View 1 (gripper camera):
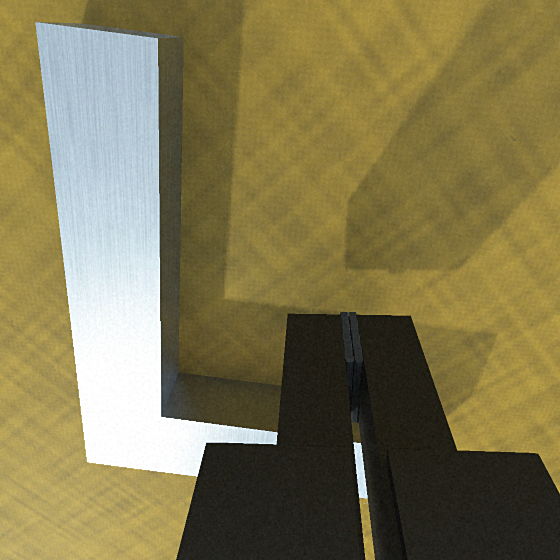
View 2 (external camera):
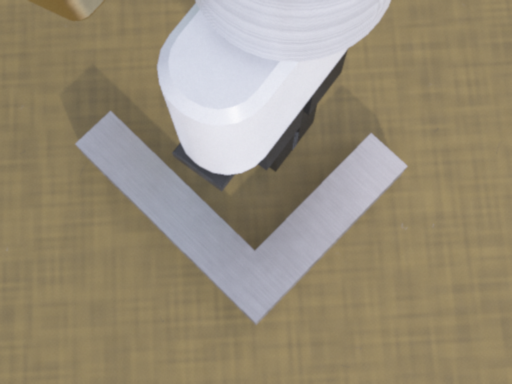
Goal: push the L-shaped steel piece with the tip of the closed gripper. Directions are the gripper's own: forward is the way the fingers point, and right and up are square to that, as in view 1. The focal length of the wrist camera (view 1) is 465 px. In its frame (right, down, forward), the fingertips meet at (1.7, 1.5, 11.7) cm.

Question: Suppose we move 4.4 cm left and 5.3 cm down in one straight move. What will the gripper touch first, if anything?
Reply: The L-shaped steel piece

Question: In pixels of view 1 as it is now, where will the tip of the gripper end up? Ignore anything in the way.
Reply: (194, 477)

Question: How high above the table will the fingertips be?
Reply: 1.4 cm
